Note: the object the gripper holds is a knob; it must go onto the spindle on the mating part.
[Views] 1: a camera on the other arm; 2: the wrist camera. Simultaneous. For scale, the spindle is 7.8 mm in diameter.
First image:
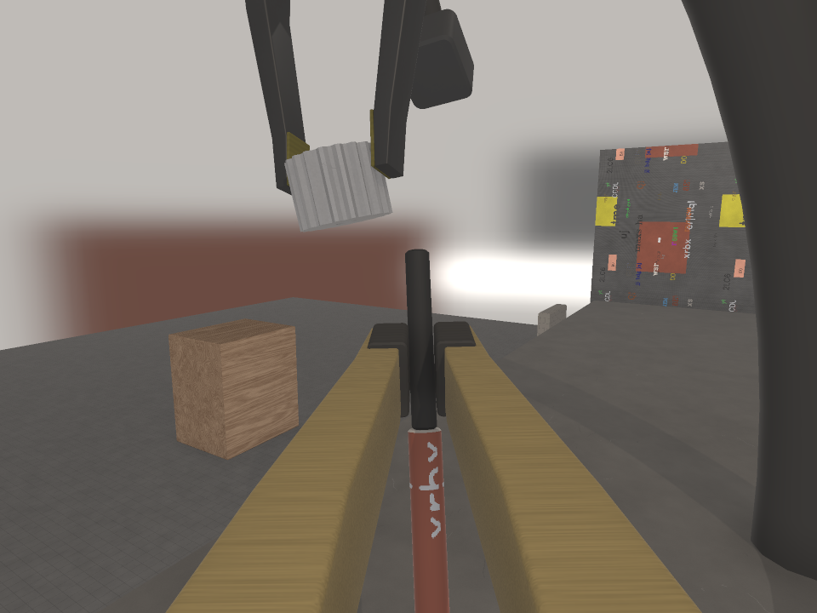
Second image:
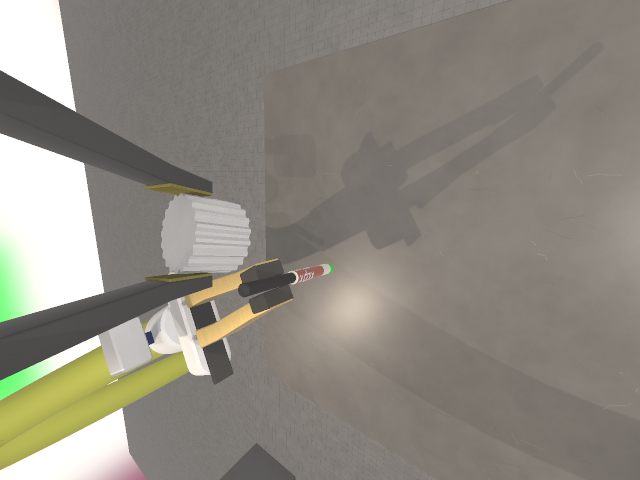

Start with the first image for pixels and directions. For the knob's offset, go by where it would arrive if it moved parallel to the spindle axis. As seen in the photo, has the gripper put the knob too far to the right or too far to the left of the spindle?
It has put it too far to the left.
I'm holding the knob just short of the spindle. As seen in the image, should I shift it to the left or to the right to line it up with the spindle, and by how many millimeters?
To the right, 23.3 mm
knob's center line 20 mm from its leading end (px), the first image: (334, 165)
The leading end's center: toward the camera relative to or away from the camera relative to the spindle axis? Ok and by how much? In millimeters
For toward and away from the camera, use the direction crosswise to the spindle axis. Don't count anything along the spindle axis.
away, 16.8 mm
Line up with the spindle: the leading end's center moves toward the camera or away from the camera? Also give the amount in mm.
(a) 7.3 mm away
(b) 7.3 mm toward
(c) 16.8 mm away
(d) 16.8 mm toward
d
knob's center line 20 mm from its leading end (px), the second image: (186, 233)
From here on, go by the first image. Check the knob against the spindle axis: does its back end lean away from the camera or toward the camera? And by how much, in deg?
toward, 14.3°
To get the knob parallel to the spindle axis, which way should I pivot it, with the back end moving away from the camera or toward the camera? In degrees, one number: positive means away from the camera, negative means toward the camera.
14.3
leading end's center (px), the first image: (347, 222)
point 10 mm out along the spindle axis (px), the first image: (415, 221)
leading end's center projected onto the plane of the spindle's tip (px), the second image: (249, 238)
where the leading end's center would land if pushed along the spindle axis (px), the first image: (348, 264)
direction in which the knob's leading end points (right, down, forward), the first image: [0.21, 0.97, 0.13]
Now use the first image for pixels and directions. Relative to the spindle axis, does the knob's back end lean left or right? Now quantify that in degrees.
left, 10.4°
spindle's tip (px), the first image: (417, 251)
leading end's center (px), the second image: (229, 237)
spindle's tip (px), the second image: (242, 290)
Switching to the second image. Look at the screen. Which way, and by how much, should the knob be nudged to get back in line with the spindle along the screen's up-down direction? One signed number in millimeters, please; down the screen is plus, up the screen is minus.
+27.5 mm
